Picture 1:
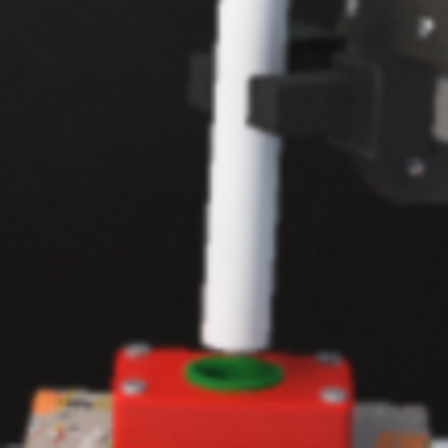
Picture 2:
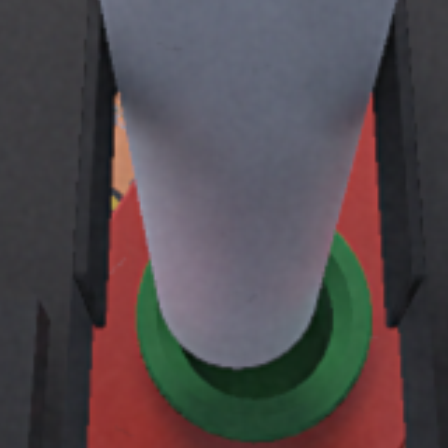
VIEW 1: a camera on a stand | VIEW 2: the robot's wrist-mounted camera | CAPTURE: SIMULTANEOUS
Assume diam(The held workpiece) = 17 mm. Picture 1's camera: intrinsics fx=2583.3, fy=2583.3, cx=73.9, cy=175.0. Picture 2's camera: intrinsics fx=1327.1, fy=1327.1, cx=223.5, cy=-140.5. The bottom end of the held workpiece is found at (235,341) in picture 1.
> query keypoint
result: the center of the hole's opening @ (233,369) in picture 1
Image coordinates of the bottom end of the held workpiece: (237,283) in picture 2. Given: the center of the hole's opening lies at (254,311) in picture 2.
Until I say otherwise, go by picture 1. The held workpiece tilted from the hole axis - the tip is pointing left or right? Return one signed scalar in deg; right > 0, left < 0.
-0.8
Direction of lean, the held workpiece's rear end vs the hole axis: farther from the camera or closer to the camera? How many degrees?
0.9° farther
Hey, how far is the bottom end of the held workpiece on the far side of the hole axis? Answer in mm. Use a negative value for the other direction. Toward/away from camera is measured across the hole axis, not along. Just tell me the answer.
-2
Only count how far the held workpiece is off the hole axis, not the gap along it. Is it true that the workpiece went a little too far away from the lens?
No
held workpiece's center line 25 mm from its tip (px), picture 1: (240,249)
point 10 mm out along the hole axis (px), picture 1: (235,333)
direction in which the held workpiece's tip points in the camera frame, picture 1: [-0.04, 0.97, 0.23]
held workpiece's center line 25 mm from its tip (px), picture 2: (239,218)
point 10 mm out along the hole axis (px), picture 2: (255,288)
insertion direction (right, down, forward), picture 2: [0.01, 0.53, 0.85]
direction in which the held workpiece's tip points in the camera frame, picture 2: [0.00, 0.51, 0.86]
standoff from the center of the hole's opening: 8 mm
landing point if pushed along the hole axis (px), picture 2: (237,302)
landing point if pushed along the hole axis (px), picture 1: (234,371)
